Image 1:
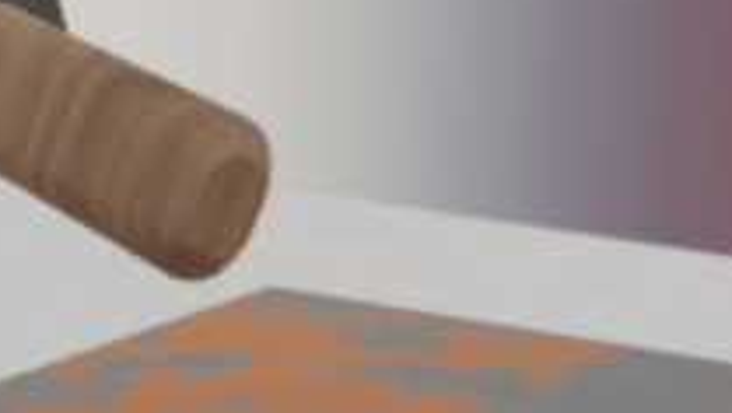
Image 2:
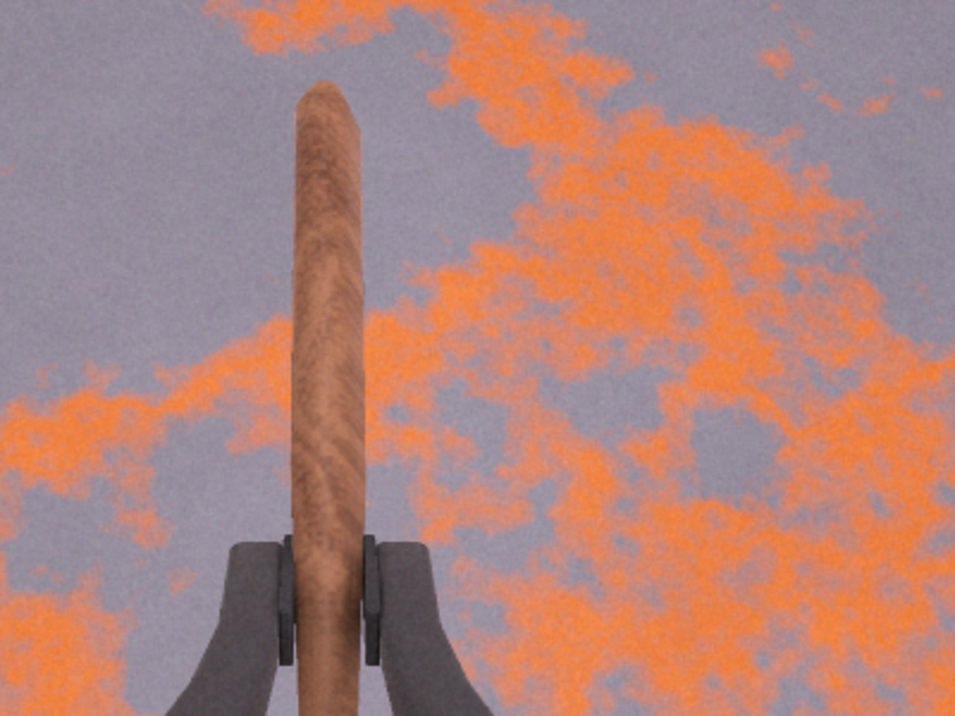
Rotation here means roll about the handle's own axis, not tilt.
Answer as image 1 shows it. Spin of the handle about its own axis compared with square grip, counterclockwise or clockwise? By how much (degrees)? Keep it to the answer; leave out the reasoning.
clockwise, 20°

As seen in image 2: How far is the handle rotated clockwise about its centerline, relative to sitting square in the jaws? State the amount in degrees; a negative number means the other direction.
-20
